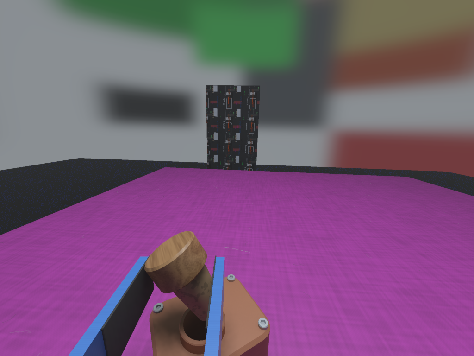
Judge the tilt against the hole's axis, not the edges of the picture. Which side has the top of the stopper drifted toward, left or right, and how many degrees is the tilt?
Left, 28°
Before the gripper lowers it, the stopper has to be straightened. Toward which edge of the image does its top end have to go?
Right
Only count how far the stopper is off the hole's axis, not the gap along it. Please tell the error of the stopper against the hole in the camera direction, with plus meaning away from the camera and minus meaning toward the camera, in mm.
+3.1 mm
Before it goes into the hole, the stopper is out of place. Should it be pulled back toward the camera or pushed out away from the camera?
Pulled back
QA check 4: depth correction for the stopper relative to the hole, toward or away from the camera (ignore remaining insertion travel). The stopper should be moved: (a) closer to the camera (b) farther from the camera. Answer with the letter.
a
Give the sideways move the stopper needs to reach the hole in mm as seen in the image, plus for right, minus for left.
-4.0 mm
